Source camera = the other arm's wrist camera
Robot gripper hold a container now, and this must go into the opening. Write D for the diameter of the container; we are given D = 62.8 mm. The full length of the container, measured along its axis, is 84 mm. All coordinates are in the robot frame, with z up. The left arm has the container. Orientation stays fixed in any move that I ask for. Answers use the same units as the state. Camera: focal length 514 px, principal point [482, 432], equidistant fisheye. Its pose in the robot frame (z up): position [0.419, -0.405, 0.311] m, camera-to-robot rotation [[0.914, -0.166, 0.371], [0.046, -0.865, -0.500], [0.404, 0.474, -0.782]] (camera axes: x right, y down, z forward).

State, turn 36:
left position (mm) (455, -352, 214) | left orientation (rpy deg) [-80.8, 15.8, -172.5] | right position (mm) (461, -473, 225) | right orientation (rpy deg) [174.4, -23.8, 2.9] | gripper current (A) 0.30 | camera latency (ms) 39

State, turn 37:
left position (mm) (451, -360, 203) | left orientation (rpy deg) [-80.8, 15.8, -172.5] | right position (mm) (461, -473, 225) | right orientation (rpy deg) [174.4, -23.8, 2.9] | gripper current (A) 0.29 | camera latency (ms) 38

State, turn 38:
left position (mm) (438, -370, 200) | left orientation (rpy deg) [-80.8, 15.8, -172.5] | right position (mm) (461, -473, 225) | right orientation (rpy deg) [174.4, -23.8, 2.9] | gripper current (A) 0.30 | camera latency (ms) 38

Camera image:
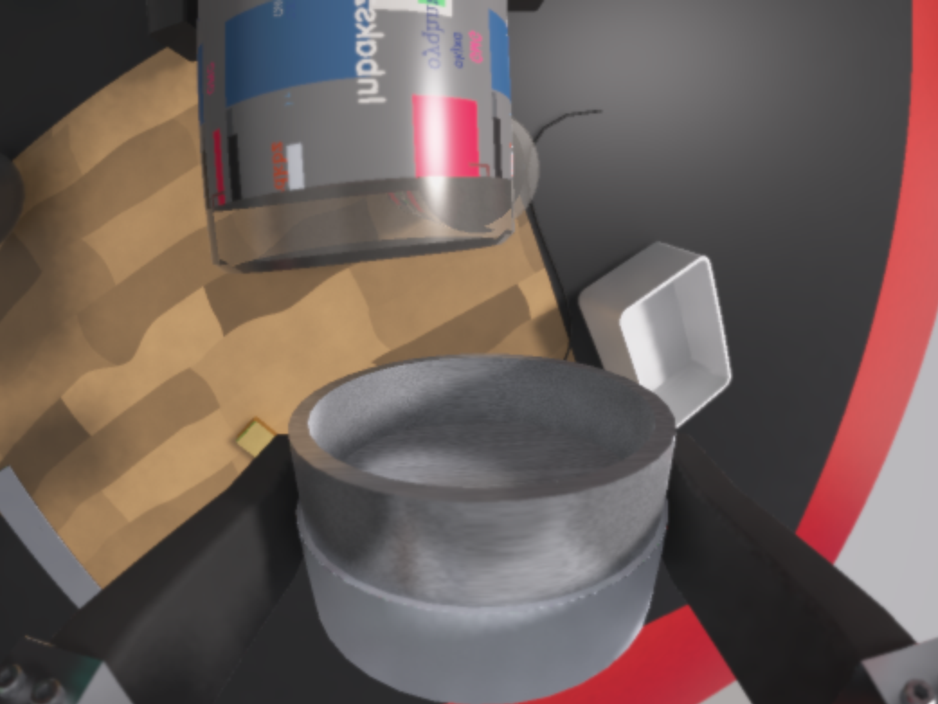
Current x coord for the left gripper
438
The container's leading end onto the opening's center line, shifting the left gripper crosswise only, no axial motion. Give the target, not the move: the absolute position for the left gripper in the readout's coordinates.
(456, -368, 220)
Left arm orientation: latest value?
[-80.8, 15.8, -172.5]
